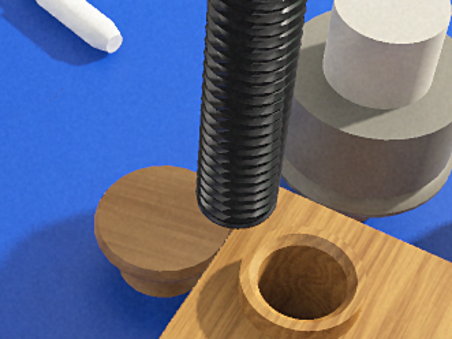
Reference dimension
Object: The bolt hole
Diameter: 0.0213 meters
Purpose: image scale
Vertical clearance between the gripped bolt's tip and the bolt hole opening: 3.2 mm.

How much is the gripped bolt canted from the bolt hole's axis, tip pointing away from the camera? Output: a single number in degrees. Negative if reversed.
0.0

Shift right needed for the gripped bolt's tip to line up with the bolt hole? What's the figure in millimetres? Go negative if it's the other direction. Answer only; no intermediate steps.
18.4

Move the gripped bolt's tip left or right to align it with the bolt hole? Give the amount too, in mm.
right, 18.4 mm

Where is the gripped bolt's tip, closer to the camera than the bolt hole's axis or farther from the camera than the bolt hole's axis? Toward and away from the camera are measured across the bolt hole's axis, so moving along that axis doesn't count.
farther

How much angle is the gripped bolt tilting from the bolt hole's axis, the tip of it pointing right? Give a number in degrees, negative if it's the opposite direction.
0.0
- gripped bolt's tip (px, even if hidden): x=236, y=199
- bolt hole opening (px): x=303, y=276
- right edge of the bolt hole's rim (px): x=348, y=283
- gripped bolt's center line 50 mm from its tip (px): x=252, y=45
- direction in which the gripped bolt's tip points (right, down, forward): [-0.03, 0.62, 0.79]
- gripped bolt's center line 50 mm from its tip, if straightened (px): x=252, y=45
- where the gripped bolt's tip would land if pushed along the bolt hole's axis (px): x=235, y=207
